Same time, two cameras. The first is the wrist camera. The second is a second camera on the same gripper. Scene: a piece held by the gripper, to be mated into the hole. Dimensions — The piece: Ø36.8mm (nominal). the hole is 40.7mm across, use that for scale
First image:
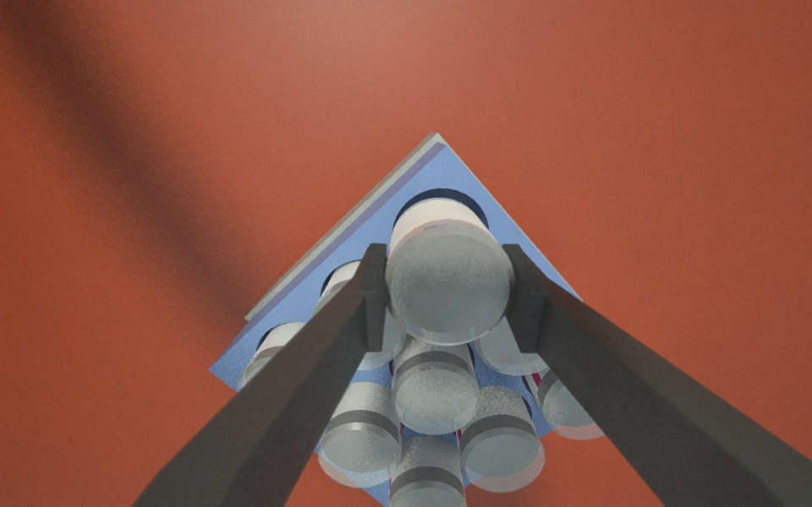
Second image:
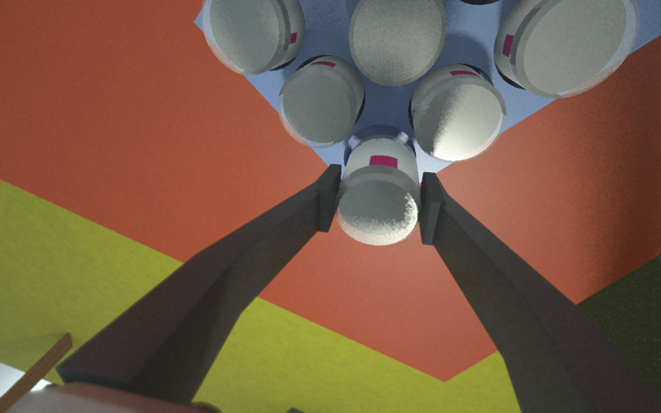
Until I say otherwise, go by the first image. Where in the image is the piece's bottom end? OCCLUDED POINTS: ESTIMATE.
[437, 242]
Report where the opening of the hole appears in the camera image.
[440, 237]
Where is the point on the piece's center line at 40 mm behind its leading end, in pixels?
[447, 281]
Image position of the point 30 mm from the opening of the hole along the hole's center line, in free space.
[447, 261]
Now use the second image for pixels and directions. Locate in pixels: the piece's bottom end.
[381, 165]
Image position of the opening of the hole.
[379, 159]
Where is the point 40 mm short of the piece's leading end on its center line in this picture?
[377, 205]
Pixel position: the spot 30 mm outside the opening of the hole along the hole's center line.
[375, 185]
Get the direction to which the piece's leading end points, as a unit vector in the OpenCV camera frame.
[0.19, -0.55, 0.82]
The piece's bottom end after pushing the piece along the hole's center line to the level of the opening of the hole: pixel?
[382, 159]
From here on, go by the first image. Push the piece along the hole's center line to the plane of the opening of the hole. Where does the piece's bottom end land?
[436, 237]
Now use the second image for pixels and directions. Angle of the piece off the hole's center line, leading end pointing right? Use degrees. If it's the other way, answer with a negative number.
0
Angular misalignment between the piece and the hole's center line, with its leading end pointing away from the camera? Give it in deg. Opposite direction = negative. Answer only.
0
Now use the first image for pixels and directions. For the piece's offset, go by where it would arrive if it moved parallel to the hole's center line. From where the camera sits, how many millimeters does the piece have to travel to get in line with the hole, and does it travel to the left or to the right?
1.8 mm, to the right
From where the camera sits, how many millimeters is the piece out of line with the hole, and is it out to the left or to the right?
1.8 mm, to the left
